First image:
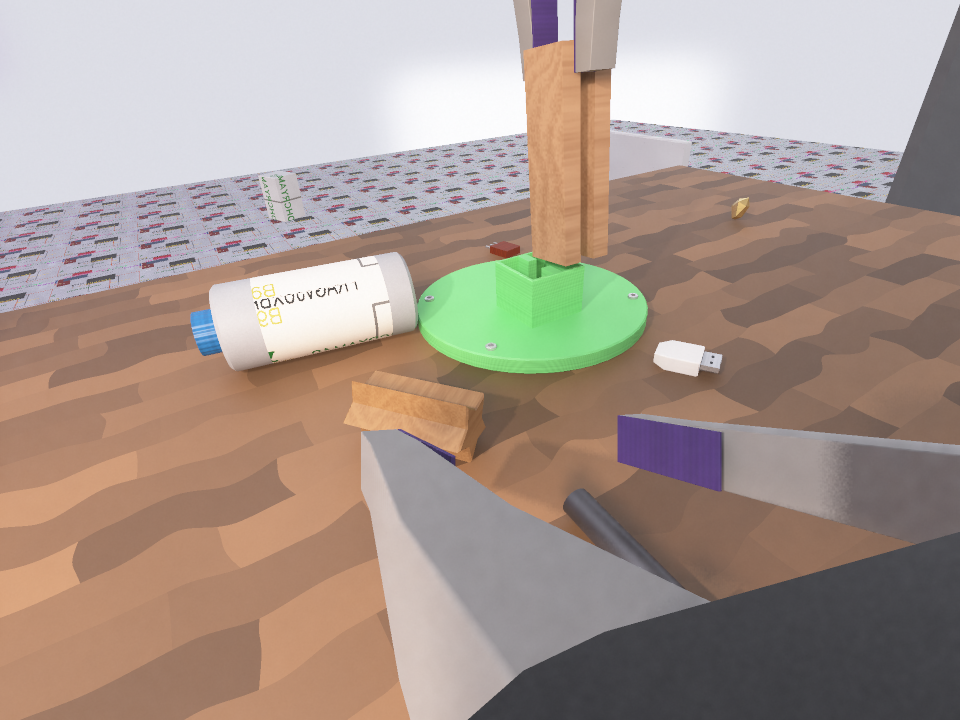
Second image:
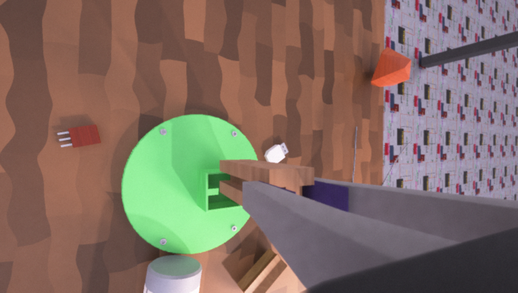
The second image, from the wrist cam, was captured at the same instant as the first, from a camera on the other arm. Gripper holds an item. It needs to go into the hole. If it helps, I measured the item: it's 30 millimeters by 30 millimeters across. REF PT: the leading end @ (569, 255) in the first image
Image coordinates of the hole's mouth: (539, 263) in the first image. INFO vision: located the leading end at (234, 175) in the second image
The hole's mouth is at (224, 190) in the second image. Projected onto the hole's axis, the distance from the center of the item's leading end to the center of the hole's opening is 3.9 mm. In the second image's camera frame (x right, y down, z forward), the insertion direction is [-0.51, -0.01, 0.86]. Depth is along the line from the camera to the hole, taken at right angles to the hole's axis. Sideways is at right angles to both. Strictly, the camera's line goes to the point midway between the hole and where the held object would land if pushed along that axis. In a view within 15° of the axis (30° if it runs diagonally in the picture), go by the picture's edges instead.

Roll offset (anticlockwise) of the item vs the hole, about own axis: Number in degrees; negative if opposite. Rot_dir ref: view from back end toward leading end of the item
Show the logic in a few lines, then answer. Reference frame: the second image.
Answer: Across its leading end, its midline runs from (234, 159) to (234, 190)
Matched to the hole, that would run from (234, 159) to (234, 190)
So it's rolled about 0°
Final answer: 0
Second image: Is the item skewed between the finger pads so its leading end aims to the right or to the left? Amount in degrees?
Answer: 0 degrees
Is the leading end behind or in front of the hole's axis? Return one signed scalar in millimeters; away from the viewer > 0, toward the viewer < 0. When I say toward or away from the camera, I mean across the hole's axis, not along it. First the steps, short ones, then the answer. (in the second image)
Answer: The second image: leading end at (234, 175), hole at (224, 190)
The first image: leading end at (569, 255), hole at (539, 263)
Let g be the gap along the axis, d the offset away from the second image's camera, and s the offset downward in the second image
s ≈ -17.1 mm
In the second image it looks 2.7 mm out along the axis: 0.42 g + 0.9 d + 0.08 s = 2.7
In the first image it looks 4.4 mm out along the axis: 0.93 g - 0.35 d - 0.1 s = 4.4
Solving: g = 3.9 mm, d = 2.7 mm
Final answer: 2.7
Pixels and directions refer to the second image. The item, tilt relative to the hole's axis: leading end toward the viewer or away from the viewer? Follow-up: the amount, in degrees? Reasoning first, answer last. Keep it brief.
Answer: If it were straight, the item would be seen about 26° from end-on
It's seen about 20° from end-on
Its back end leans 26 - 20 = 6° toward the viewer, so its leading end points away from the viewer
Final answer: Away, 6 degrees
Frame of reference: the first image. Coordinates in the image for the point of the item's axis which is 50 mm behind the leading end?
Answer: (568, 163)
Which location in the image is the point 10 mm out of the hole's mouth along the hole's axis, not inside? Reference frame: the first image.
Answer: (539, 246)
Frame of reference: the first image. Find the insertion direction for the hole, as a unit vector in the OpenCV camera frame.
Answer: [0.05, 0.85, 0.52]
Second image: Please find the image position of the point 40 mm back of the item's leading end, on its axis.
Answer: (250, 180)
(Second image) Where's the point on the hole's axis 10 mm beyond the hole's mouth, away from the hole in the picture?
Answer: (228, 192)
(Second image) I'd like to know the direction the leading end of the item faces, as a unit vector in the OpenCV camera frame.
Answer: [-0.41, 0.00, 0.91]
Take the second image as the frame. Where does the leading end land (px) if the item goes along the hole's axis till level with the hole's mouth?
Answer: (233, 174)
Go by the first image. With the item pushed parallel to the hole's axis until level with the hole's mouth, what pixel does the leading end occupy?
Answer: (569, 261)
